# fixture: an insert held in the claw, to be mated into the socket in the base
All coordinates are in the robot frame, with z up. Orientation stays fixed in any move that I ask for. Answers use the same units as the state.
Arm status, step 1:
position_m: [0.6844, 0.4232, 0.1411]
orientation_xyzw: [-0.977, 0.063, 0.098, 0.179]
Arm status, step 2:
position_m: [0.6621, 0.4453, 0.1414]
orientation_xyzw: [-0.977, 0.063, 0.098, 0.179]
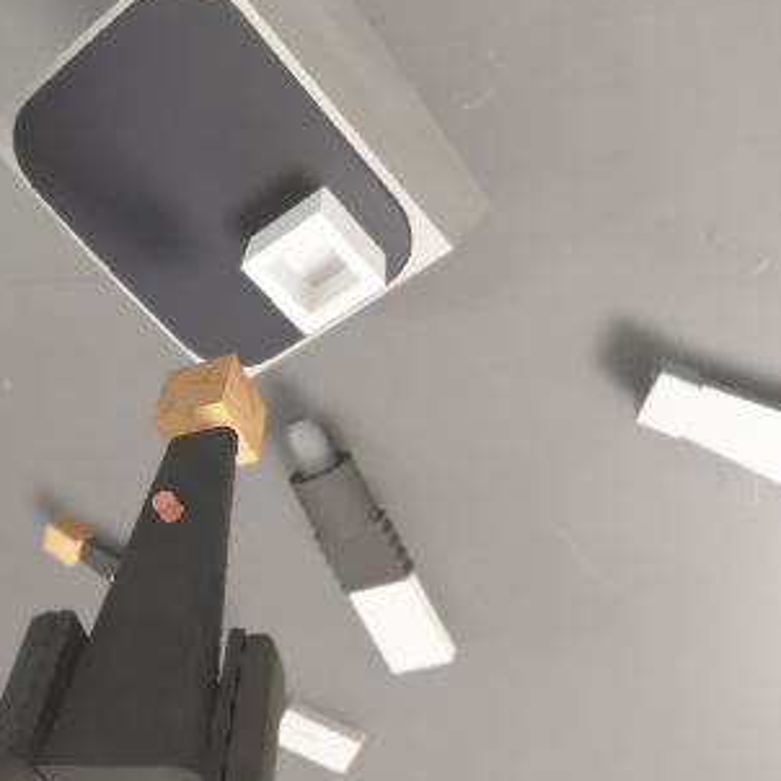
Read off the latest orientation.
[-0.977, 0.063, 0.098, 0.179]

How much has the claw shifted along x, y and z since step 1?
[-0.0223, 0.0221, 0.0003]
